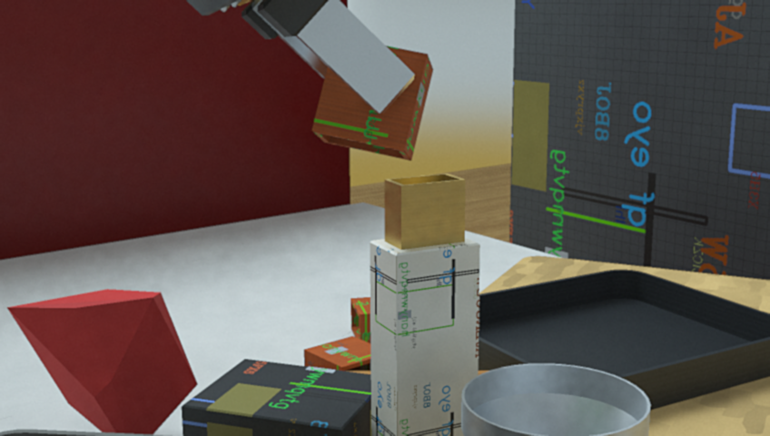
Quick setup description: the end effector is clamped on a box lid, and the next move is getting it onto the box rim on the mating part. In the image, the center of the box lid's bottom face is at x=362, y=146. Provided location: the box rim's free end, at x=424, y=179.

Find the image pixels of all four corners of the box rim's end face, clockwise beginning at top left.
x=384, y=179, x=446, y=173, x=465, y=179, x=401, y=185
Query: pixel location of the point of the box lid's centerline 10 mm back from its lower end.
x=370, y=115
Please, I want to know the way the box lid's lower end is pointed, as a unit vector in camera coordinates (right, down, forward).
[-0.23, 0.97, -0.08]
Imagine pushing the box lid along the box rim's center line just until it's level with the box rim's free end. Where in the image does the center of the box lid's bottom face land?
x=363, y=186
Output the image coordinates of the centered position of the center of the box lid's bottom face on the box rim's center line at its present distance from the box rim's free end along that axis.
x=425, y=140
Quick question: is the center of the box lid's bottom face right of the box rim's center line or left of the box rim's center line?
Left
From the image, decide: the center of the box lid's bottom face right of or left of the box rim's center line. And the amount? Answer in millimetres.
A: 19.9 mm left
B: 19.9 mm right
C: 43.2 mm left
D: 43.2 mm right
A
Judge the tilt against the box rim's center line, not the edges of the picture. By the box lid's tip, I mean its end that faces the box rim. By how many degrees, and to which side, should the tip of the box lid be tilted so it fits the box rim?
14° to the right
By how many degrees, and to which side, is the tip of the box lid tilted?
14° to the left
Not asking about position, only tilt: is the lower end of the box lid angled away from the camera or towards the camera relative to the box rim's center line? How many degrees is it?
Towards, 18°
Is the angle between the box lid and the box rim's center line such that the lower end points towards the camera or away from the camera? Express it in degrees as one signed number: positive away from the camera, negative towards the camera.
-18
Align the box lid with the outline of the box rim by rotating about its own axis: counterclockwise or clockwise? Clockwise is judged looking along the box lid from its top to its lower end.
Counterclockwise
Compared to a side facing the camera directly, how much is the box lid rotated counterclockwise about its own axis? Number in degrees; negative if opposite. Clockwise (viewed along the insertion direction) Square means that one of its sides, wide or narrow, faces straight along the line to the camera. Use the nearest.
-12
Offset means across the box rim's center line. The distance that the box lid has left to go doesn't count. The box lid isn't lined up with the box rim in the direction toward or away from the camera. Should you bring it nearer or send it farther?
Farther
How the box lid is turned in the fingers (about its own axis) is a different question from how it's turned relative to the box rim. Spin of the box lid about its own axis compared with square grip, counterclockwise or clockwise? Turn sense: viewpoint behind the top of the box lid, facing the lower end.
Clockwise
